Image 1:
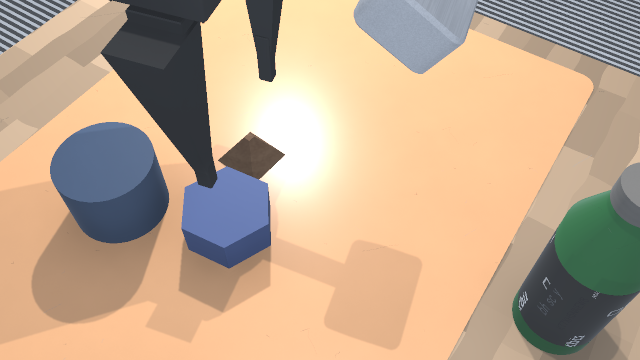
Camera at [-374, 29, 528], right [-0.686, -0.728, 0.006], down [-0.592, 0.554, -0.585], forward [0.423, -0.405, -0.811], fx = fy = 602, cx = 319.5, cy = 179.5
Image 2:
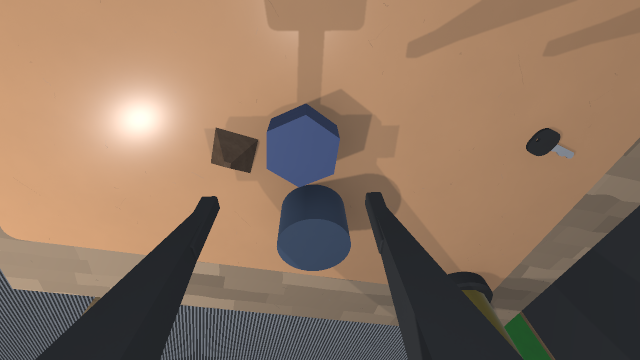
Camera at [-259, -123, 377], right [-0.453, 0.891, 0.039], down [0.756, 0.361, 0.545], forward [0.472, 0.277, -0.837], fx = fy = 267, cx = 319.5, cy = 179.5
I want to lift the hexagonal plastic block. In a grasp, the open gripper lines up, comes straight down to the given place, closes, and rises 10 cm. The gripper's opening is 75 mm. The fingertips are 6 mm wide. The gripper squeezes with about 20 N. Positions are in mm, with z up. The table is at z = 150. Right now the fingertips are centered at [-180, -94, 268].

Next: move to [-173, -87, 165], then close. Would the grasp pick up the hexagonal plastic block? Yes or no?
Yes

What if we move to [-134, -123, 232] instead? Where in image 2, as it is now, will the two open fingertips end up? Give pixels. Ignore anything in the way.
[171, 203] and [283, 200]

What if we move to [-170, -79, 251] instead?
[247, 205] and [372, 202]

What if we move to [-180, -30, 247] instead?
[327, 215] and [442, 212]

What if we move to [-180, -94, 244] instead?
[230, 176] and [357, 173]
